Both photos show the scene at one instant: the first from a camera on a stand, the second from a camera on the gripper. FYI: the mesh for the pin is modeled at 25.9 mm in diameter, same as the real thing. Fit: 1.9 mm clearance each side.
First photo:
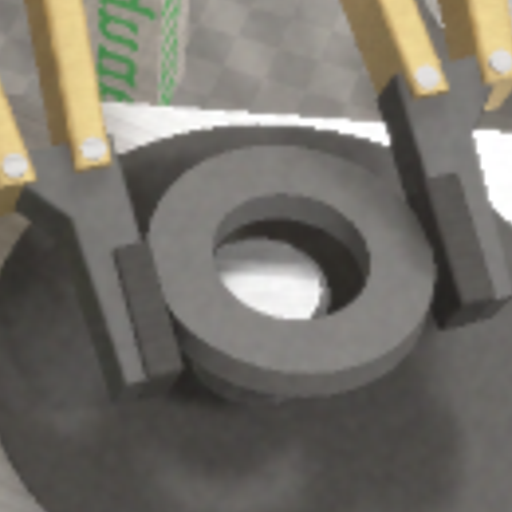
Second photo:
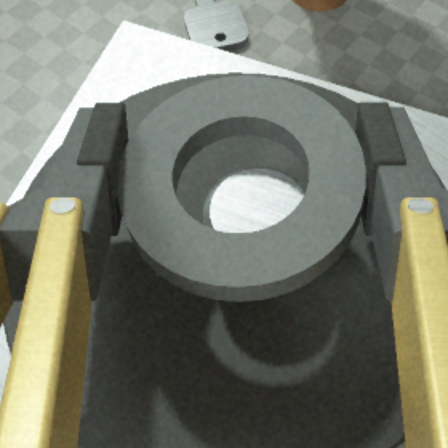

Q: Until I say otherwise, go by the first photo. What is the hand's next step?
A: Tilt the gripped ring's upper end 4° left, pivoting on its lower end. Shift the gripped ring 4.6 mm left. Then slide it straight on.
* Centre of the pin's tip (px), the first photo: x=260, y=286
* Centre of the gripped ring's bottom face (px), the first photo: x=286, y=280
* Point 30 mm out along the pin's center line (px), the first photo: x=270, y=185
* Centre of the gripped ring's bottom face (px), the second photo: x=242, y=189
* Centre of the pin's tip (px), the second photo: x=259, y=210
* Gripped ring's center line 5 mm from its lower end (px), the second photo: x=241, y=177
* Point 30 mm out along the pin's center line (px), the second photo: x=262, y=133
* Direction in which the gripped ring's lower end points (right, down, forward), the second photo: [0.07, 0.56, 0.82]
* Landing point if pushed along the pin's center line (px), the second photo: x=242, y=199
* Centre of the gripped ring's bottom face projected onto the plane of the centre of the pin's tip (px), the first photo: x=284, y=294
